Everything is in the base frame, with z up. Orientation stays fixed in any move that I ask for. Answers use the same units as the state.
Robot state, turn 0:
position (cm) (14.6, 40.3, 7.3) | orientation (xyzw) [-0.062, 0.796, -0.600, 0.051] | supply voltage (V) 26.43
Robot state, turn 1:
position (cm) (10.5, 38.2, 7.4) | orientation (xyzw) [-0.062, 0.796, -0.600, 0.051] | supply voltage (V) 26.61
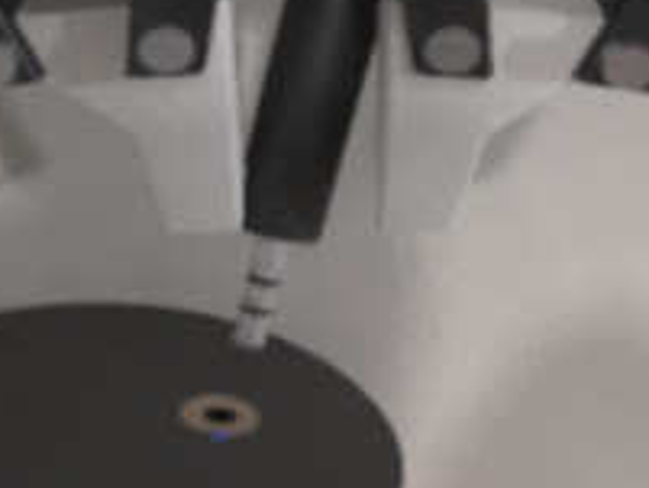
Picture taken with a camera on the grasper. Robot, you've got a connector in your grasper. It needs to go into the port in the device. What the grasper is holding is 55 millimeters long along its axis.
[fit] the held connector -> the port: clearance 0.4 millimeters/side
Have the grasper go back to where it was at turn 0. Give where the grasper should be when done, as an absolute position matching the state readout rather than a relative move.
(14.6, 40.3, 7.3)
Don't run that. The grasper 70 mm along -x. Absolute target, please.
(3.5, 38.2, 7.4)
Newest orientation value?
[-0.062, 0.796, -0.600, 0.051]
